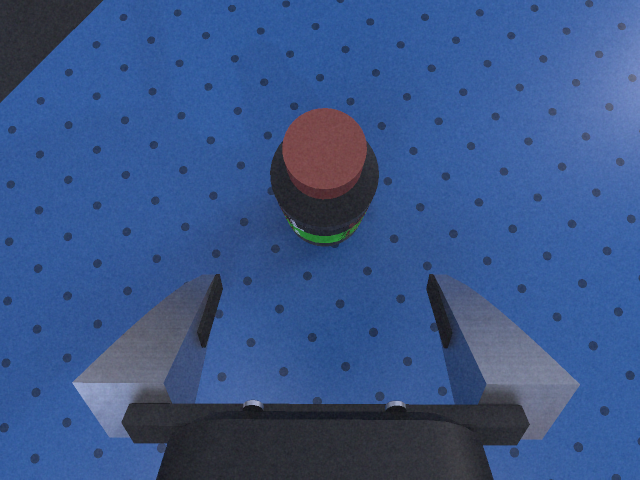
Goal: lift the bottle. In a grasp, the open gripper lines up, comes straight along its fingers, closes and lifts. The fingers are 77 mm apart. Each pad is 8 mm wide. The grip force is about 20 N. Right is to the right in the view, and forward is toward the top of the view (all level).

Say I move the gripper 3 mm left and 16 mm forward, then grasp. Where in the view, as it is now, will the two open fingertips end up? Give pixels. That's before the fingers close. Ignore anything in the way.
(214, 239) and (417, 239)

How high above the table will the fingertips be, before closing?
69 mm

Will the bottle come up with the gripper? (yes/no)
no

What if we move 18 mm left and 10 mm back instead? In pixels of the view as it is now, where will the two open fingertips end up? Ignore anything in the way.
(173, 308) and (380, 308)

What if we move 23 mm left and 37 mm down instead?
(194, 283) and (358, 283)

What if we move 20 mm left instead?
(168, 281) and (373, 281)
